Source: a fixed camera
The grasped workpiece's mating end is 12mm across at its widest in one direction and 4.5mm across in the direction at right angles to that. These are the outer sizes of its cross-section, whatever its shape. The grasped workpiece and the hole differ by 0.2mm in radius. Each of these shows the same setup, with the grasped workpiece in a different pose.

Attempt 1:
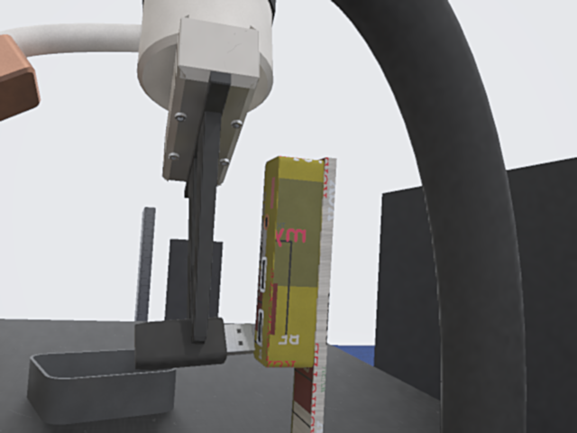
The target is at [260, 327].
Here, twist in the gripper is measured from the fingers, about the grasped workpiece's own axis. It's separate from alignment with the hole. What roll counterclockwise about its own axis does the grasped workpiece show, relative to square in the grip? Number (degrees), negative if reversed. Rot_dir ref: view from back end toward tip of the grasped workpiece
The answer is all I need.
8

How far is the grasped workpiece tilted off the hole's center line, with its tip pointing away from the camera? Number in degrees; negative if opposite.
-1

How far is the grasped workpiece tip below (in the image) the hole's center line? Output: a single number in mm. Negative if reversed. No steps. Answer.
4.5

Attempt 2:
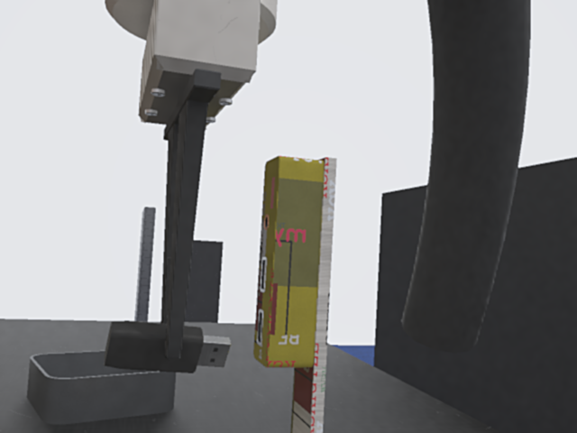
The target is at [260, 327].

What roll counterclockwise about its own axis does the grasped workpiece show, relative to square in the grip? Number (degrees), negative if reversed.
-27

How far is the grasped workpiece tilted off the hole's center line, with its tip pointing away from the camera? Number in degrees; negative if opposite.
4

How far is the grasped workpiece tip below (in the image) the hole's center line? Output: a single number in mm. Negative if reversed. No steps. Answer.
10.3

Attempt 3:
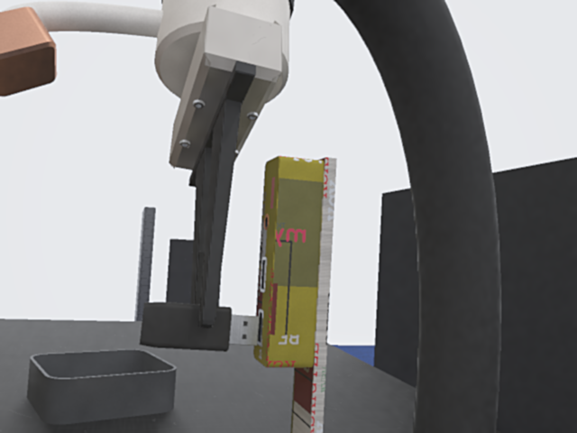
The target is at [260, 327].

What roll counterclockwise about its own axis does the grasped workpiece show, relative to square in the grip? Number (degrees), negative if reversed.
-17

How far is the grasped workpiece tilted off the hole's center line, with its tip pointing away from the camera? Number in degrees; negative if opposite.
-4

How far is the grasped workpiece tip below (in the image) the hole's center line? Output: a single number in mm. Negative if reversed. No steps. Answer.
1.5

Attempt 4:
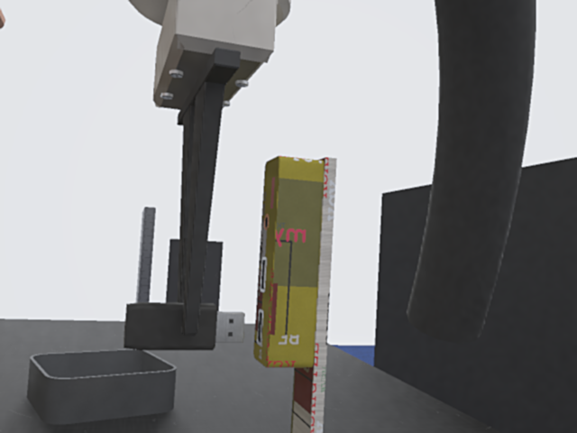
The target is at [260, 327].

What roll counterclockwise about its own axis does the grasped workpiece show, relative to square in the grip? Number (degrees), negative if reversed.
0

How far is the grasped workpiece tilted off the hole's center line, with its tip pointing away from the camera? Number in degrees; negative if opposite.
0

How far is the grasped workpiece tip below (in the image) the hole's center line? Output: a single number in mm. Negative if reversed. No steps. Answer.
0.0

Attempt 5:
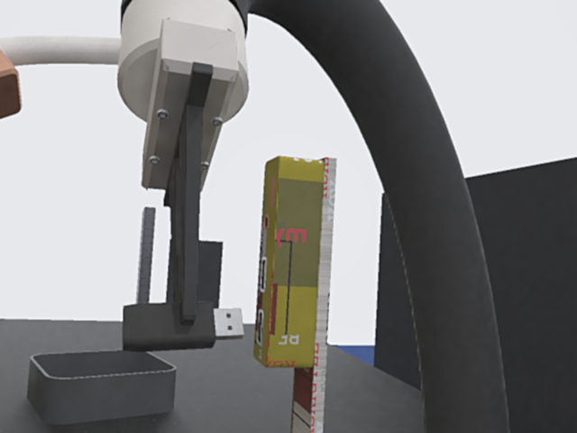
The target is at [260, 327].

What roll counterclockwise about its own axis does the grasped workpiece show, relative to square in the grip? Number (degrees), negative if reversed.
1

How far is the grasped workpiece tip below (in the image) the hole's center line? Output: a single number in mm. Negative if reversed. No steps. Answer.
-1.5

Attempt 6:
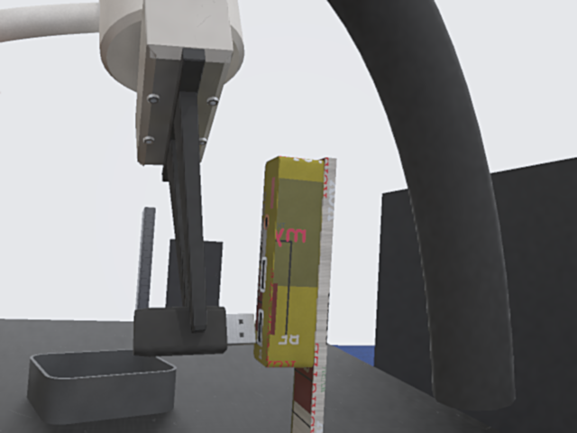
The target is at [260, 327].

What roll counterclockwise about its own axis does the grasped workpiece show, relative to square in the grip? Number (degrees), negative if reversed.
0

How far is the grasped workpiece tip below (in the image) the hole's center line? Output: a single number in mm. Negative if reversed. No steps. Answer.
0.8

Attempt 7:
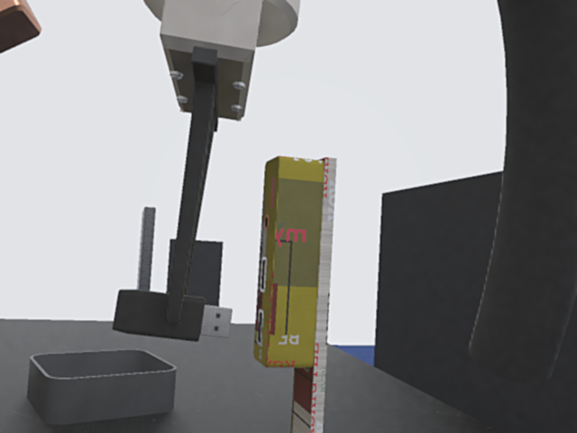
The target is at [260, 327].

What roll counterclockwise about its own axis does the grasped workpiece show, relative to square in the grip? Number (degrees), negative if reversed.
0

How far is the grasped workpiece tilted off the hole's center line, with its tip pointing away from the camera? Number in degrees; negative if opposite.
-11

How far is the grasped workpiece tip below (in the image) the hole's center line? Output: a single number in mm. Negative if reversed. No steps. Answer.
-1.5

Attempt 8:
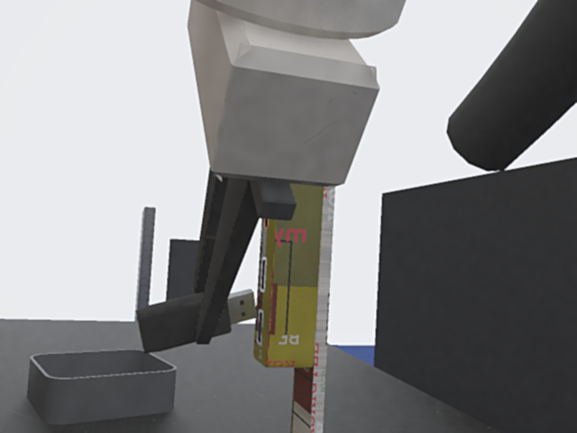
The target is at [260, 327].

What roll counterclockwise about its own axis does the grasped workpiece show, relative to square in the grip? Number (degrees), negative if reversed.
24

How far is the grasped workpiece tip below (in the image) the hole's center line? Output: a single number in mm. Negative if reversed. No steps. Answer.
-9.9
